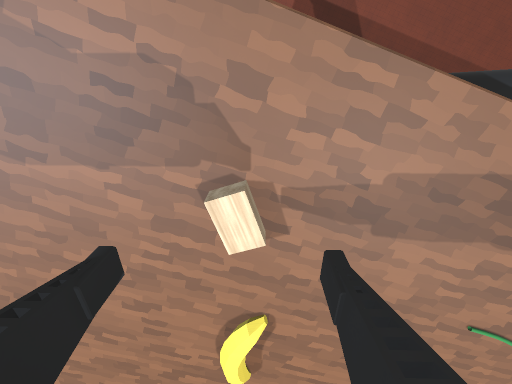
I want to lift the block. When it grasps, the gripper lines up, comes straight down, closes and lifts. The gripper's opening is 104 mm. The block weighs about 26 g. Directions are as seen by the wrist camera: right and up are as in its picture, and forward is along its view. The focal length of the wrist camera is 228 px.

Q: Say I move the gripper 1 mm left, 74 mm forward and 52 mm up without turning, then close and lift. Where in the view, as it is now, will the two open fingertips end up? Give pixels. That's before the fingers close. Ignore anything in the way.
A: [171, 172] and [294, 173]

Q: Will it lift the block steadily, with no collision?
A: No

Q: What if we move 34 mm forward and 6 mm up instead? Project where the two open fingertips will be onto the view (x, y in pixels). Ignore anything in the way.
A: [150, 236] and [306, 239]

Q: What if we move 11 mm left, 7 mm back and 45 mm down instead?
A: [90, 356] and [302, 362]

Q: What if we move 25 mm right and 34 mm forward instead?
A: [188, 245] and [344, 248]

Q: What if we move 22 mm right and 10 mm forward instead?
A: [170, 255] and [355, 258]

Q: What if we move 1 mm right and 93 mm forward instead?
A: [181, 230] and [293, 232]

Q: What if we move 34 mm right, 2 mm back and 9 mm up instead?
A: [185, 243] and [390, 247]

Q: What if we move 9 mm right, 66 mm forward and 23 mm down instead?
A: [180, 264] and [309, 267]
